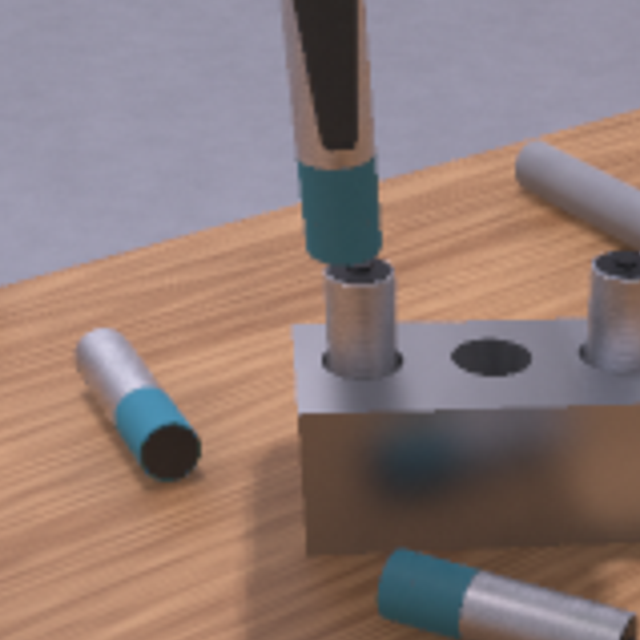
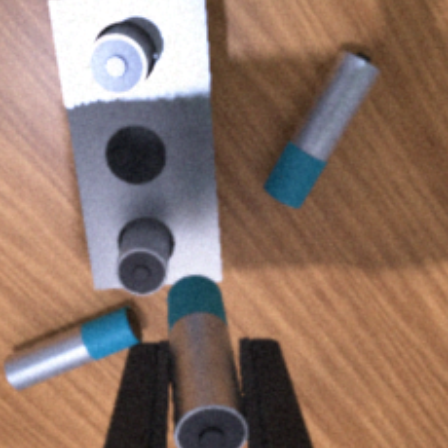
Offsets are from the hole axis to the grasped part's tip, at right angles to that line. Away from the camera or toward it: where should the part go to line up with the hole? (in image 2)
Toward it
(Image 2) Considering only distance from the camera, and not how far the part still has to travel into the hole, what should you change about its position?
Move it closer to the camera
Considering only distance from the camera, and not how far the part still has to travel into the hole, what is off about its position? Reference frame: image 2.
It is too far from the camera
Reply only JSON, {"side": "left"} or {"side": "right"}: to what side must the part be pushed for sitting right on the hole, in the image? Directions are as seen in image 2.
{"side": "left"}
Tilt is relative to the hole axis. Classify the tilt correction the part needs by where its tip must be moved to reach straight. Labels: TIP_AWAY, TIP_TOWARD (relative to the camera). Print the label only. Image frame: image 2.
TIP_AWAY
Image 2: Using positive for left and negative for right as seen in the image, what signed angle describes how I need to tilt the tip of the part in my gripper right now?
-4°
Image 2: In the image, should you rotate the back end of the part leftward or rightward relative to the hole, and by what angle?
Leftward, 4°
